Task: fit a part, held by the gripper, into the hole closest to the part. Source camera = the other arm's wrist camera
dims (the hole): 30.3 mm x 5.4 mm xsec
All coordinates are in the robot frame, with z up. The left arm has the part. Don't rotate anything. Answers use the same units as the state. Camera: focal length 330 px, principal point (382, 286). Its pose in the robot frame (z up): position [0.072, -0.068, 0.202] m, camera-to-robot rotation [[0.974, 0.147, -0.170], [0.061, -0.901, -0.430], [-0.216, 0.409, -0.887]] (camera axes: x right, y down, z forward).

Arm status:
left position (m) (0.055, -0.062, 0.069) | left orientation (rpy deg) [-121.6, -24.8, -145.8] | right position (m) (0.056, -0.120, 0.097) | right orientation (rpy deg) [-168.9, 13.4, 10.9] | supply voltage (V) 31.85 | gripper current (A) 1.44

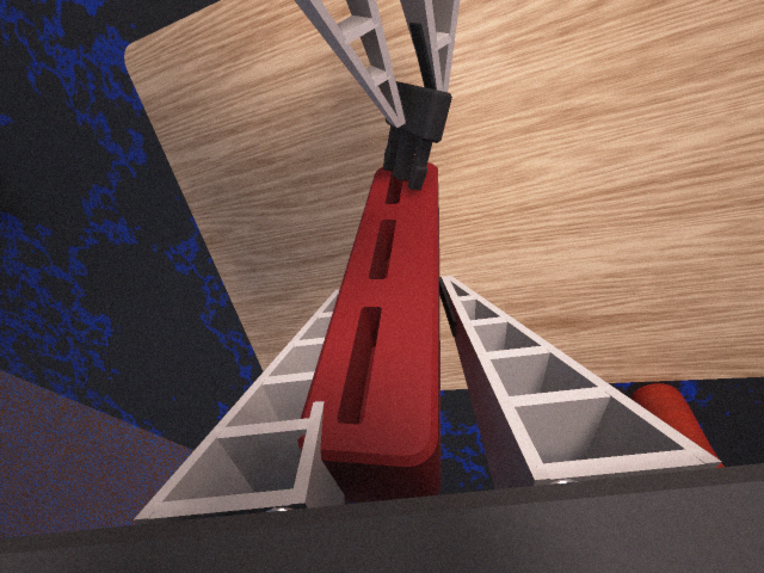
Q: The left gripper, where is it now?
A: (0.055, -0.062, 0.069)
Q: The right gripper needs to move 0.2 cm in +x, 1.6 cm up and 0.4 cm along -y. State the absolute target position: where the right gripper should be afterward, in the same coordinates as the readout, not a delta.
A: (0.058, -0.124, 0.113)
